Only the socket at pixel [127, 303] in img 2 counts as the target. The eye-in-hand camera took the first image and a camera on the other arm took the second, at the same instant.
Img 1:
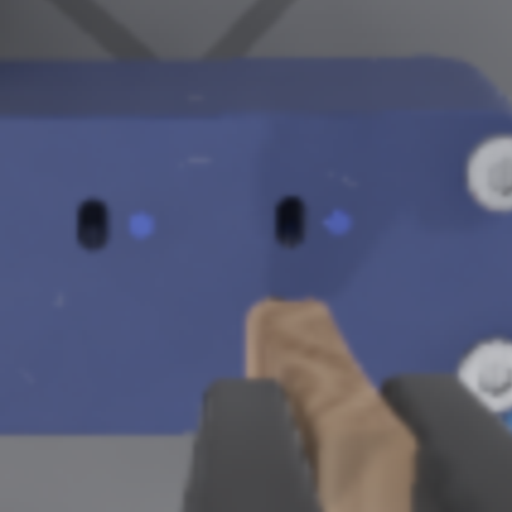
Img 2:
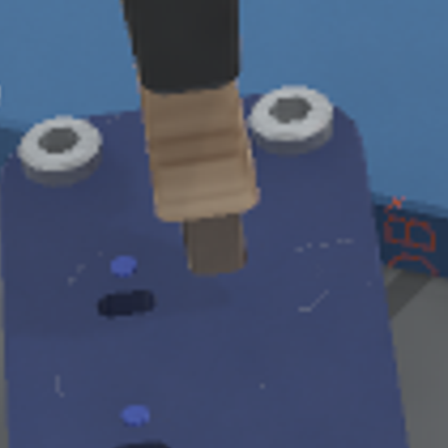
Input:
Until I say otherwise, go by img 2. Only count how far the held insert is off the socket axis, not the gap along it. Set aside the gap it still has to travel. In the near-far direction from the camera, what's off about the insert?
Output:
It's too near the camera.

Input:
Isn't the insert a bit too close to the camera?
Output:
Yes

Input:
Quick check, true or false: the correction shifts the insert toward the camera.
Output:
False

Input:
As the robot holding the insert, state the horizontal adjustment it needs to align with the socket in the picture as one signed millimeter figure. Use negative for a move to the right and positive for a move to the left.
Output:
+7 mm

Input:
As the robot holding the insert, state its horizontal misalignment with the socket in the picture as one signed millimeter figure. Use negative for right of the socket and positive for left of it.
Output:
-7 mm

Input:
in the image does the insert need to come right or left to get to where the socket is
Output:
left

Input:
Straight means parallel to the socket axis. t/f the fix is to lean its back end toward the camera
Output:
true

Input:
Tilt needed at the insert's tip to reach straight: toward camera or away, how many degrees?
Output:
Away, 4°

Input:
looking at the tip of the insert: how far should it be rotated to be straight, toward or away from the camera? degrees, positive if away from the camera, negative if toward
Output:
+4°
